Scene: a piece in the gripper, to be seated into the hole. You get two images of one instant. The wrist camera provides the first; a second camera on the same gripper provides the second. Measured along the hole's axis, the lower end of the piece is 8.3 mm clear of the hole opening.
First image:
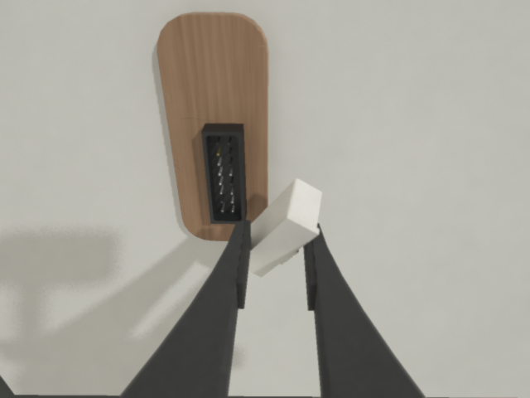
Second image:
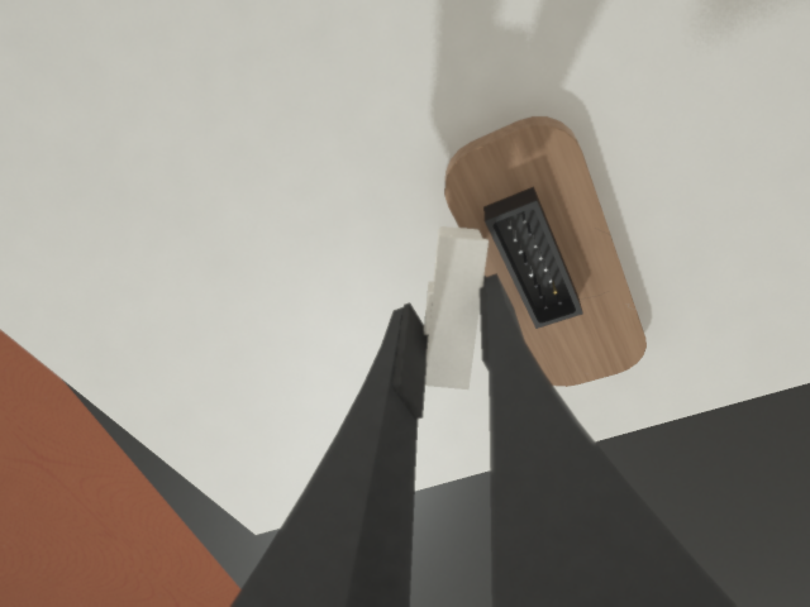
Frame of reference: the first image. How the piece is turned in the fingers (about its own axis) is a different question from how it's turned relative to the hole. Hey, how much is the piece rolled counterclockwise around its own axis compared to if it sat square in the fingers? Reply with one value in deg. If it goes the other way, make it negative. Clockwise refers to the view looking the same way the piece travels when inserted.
-29

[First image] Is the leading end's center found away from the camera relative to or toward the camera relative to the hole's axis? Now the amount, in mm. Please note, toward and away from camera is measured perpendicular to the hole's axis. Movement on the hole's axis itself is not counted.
4.5 mm away

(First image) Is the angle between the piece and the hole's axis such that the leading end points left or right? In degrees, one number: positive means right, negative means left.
8

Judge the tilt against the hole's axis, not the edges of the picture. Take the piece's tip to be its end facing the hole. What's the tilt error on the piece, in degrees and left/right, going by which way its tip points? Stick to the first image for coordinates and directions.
8° right

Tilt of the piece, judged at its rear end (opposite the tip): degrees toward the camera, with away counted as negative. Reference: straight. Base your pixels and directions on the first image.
-18°

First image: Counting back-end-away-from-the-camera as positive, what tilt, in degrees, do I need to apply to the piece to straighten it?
-18 degrees

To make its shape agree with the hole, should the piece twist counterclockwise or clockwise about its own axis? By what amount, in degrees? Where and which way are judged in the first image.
31 degrees counterclockwise

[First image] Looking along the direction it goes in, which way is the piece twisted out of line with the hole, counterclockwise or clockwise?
It's twisted 31° clockwise out of line.
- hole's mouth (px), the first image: [224, 181]
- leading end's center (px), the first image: [282, 210]
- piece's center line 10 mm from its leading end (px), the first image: [277, 232]
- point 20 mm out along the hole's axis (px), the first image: [217, 211]
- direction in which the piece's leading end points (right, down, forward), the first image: [0.21, -0.74, 0.64]
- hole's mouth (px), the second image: [536, 270]
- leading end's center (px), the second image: [452, 294]
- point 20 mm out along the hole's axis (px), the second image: [544, 315]
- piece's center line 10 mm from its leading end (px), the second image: [453, 306]
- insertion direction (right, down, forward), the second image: [0.08, -0.61, 0.79]
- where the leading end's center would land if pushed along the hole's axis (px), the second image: [452, 277]
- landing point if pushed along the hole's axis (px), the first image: [282, 198]

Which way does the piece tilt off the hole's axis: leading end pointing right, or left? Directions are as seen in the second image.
left

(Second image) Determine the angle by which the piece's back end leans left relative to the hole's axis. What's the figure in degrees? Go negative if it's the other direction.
-5
